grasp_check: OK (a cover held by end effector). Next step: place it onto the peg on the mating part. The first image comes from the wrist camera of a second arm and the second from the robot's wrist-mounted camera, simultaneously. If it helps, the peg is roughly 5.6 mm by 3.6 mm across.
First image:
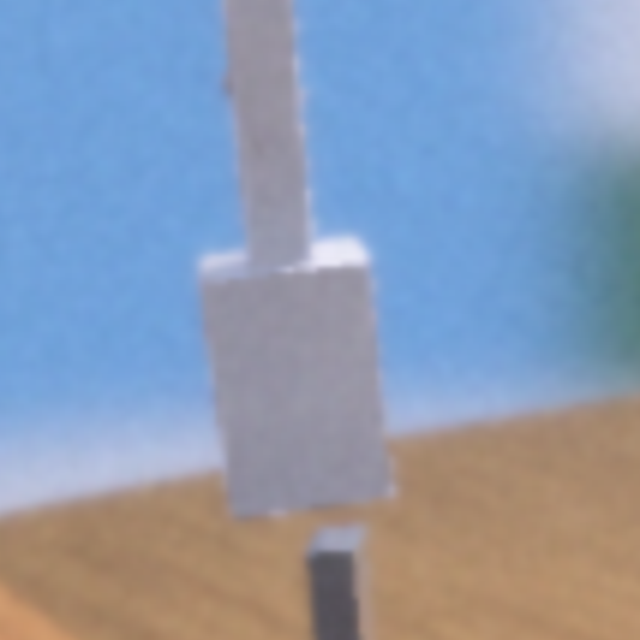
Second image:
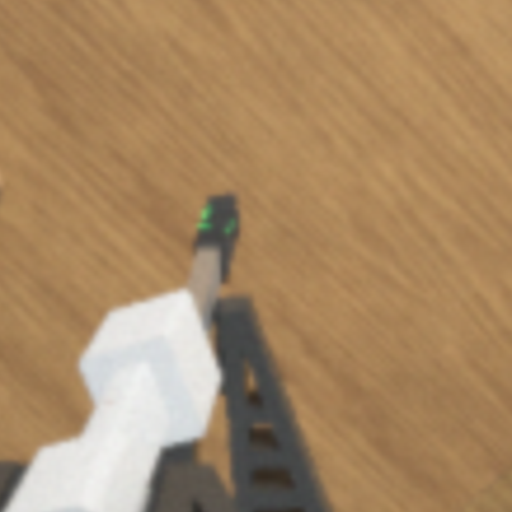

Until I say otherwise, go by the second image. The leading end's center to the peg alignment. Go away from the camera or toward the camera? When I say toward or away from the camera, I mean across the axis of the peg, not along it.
away
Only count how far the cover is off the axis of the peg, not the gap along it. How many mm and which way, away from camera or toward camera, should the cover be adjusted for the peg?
1.3 mm away from the camera.
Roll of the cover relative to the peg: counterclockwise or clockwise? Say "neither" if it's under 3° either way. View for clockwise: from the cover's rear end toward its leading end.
counterclockwise
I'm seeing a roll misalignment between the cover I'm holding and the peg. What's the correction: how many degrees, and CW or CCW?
15° CW
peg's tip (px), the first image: (336, 538)
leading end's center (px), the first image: (307, 483)
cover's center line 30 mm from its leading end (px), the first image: (262, 77)
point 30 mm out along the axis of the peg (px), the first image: (312, 125)
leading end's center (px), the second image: (164, 346)
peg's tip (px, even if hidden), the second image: (186, 351)
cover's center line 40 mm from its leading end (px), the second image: (102, 489)
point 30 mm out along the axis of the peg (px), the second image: (160, 448)
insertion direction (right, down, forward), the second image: [-0.02, -0.39, 0.92]
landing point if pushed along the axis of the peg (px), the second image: (167, 337)
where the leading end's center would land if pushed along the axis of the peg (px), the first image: (310, 528)
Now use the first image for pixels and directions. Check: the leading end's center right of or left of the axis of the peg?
left
